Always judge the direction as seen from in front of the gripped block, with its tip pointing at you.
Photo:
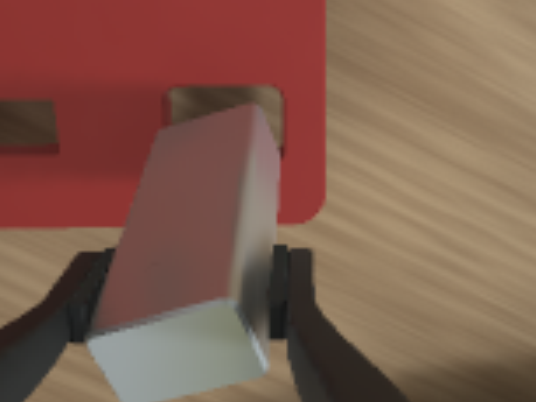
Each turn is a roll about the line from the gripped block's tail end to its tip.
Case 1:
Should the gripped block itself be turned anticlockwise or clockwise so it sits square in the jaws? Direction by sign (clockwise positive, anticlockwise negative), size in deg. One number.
-17.5
